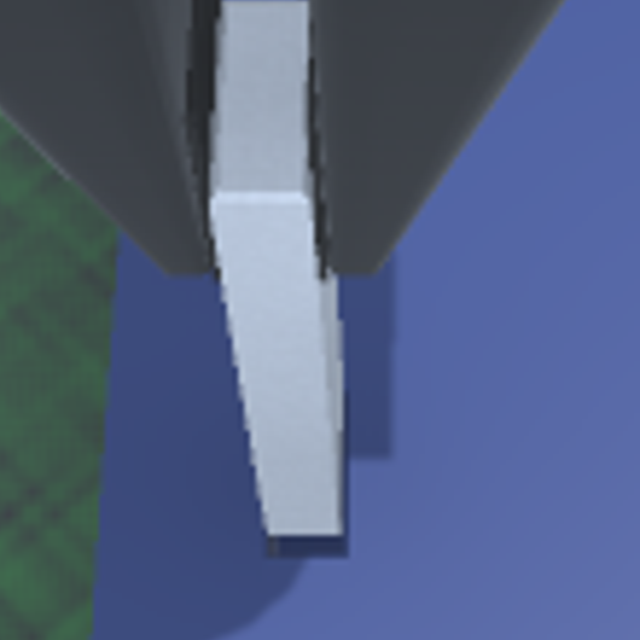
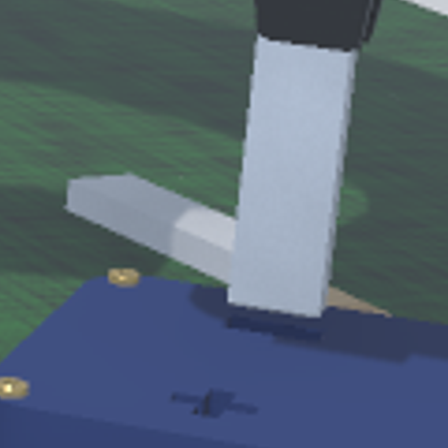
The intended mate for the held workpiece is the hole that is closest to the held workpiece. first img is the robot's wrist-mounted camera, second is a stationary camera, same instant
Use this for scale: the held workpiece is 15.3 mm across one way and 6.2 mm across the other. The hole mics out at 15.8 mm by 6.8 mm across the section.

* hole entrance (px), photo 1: (307, 472)
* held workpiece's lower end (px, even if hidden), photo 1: (305, 456)
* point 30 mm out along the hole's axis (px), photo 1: (289, 316)
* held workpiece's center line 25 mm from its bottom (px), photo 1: (290, 325)
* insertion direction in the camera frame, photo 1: [0.00, 0.45, 0.90]
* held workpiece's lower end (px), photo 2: (276, 307)
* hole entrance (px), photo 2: (273, 328)
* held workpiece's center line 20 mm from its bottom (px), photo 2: (290, 188)
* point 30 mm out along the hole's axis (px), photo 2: (294, 150)
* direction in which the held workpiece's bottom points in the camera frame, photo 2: [-0.12, 0.98, 0.18]
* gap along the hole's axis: 3.7 mm
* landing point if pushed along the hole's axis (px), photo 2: (273, 328)
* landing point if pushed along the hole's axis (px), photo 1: (307, 472)
